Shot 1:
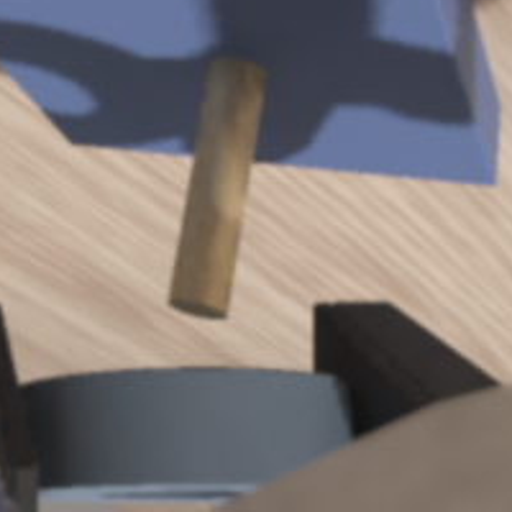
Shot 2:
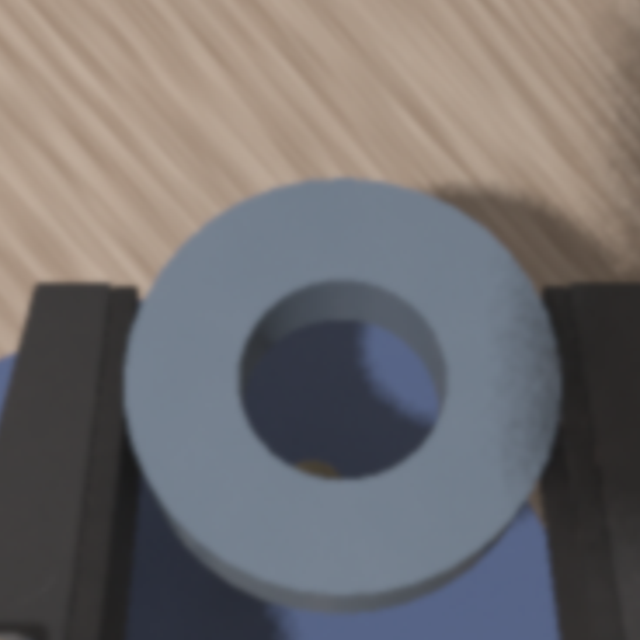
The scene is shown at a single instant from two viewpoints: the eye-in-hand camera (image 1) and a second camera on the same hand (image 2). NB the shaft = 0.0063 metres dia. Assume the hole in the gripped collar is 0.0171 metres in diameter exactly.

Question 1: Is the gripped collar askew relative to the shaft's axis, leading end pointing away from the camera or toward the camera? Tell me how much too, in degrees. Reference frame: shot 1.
Toward, 3.5 degrees
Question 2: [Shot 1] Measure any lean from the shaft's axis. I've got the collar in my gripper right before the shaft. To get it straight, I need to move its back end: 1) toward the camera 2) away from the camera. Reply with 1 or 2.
1
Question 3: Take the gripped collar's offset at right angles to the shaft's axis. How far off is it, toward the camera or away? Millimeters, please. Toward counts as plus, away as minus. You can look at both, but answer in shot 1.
-5.8 mm
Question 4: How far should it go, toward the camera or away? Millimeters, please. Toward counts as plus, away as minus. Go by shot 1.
+5.8 mm
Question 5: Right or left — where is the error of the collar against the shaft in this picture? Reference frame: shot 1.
Left
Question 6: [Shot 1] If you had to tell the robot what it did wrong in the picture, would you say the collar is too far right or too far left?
I'd say it's too far left.
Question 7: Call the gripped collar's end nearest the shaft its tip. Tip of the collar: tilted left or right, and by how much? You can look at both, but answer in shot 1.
Left by 15.8°
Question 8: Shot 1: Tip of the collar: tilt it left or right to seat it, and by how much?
Right by 15.8°
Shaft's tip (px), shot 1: [197, 310]
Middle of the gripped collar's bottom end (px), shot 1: [172, 389]
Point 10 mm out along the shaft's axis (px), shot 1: [180, 407]
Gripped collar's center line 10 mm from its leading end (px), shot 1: [182, 493]
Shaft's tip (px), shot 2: [314, 495]
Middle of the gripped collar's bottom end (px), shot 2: [340, 412]
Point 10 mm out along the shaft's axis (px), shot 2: [347, 471]
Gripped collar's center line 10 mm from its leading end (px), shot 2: [342, 379]
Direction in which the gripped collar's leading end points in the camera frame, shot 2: [0.00, 0.28, 0.96]
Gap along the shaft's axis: 7.5 mm
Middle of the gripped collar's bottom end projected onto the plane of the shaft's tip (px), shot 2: [316, 432]
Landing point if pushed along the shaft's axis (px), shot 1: [184, 320]
